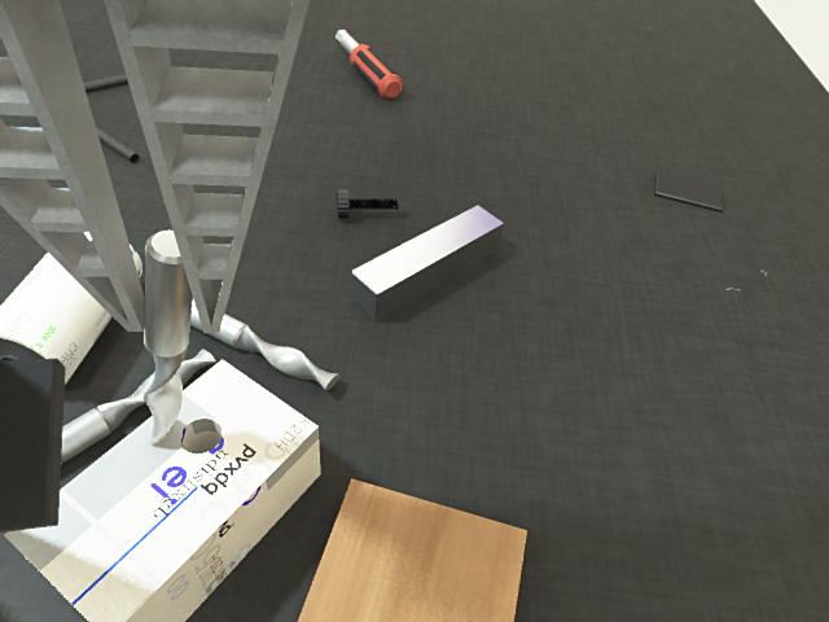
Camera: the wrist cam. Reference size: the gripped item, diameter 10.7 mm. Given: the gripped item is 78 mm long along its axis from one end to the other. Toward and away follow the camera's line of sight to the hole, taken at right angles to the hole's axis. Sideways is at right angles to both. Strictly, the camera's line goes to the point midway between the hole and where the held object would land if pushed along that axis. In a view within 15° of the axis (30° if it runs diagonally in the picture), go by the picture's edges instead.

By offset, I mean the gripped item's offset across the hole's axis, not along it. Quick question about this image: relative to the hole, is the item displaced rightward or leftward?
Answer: It's displaced leftward.
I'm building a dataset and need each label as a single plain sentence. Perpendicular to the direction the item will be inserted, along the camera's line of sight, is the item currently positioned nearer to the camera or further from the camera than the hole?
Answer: It is positioned further from the camera.
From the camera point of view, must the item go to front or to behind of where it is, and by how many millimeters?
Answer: To front, 7 mm
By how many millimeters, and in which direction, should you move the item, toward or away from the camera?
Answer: 7 mm toward the camera
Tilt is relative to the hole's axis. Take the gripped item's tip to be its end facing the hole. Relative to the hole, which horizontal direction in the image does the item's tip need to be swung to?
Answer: Right
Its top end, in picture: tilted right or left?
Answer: right
